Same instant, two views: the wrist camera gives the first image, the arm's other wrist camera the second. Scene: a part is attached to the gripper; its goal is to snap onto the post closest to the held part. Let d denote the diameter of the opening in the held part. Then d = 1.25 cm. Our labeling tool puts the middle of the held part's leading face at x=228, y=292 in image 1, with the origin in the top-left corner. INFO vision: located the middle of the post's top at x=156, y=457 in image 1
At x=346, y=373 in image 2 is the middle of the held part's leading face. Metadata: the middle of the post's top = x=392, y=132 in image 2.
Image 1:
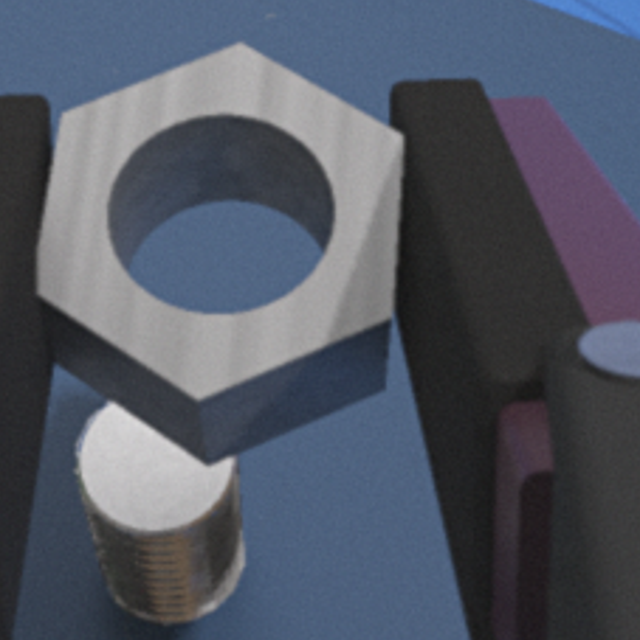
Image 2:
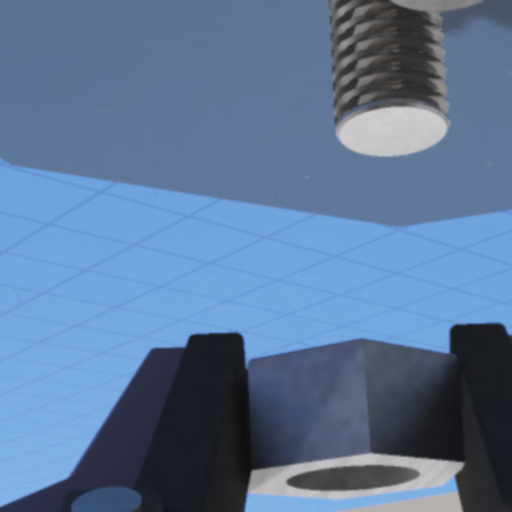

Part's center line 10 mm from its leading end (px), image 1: x=220, y=213
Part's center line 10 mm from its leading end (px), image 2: x=353, y=476
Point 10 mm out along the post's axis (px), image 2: x=398, y=225
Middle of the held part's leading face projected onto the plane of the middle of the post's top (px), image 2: x=335, y=134
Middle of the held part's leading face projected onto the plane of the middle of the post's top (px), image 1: x=238, y=458

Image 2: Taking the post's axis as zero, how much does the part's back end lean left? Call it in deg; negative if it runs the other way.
-1

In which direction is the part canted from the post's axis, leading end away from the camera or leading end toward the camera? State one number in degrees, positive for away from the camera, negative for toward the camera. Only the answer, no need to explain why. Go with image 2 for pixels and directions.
+2

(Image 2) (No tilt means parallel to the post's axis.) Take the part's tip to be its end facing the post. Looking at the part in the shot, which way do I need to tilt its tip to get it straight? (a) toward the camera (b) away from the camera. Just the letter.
a

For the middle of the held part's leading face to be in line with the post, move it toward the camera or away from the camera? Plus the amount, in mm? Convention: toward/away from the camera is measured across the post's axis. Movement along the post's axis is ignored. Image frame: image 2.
Away, 0.4 mm
